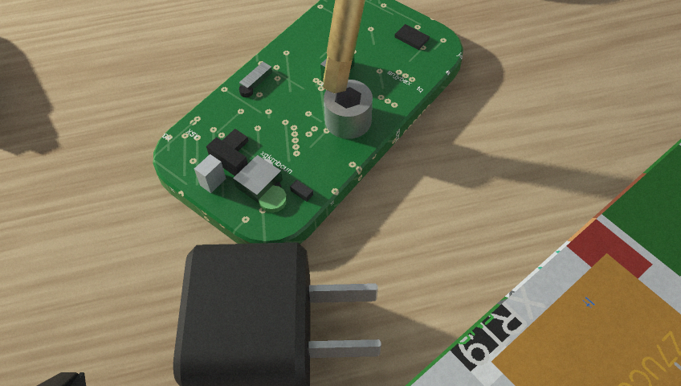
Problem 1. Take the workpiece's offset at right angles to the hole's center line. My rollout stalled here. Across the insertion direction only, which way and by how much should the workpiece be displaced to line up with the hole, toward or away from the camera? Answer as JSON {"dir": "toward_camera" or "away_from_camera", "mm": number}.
{"dir": "toward_camera", "mm": 3.0}

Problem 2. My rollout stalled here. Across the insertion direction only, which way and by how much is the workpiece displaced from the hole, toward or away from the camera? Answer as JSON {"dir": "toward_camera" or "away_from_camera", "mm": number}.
{"dir": "away_from_camera", "mm": 3.0}

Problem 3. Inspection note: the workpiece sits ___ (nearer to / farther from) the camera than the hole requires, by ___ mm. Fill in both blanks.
Farther from, 3.0 mm

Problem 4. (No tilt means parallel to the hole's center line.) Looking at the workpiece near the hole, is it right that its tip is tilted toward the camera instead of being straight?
Yes

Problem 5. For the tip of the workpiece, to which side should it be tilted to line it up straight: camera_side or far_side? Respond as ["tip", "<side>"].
["tip", "far_side"]

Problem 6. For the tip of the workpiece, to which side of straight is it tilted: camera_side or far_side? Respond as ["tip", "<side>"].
["tip", "camera_side"]

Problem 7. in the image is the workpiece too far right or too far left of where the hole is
too far left

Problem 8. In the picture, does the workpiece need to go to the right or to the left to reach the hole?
It needs to go to the right.

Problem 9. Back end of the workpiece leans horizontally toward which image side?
Right

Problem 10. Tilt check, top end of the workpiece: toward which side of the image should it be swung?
Left

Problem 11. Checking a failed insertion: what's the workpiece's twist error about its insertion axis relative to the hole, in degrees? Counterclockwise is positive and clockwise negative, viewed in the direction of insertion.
9°

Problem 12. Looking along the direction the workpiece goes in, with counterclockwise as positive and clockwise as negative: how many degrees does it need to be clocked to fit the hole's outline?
-9°

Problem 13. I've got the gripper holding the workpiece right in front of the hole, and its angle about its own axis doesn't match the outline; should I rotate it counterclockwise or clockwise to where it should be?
Rotate it 9° clockwise.
